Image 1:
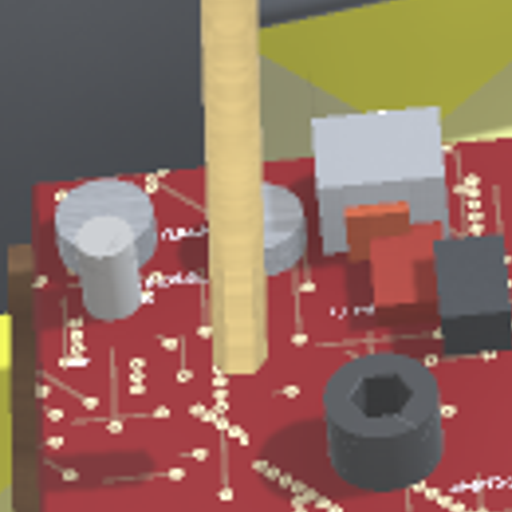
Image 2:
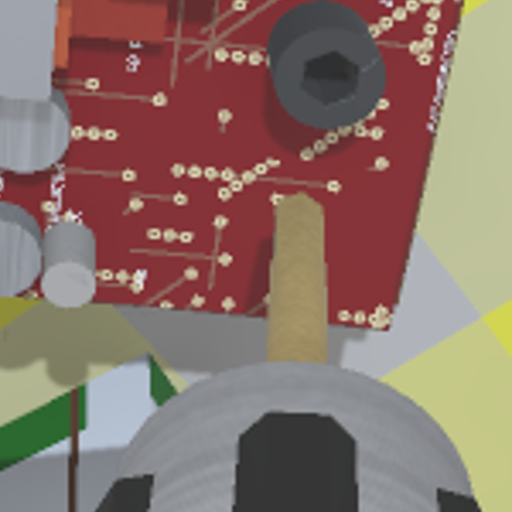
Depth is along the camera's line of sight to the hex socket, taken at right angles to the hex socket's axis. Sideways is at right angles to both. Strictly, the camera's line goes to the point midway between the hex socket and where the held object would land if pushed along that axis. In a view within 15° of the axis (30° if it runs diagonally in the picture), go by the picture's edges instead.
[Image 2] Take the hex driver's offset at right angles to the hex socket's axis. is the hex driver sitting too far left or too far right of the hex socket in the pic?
too far left
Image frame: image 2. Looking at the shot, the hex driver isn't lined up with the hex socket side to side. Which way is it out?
Left
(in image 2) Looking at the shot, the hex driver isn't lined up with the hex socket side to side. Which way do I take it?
Right
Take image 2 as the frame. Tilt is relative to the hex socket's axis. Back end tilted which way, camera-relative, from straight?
Toward the camera.
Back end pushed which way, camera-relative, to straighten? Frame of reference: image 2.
Away from the camera.
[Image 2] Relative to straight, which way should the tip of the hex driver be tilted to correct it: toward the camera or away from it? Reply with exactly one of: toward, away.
toward
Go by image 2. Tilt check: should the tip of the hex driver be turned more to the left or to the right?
left
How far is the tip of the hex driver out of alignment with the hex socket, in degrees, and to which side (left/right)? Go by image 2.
5.0 degrees, right
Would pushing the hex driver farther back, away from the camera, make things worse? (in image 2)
Yes
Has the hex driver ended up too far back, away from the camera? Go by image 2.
Yes
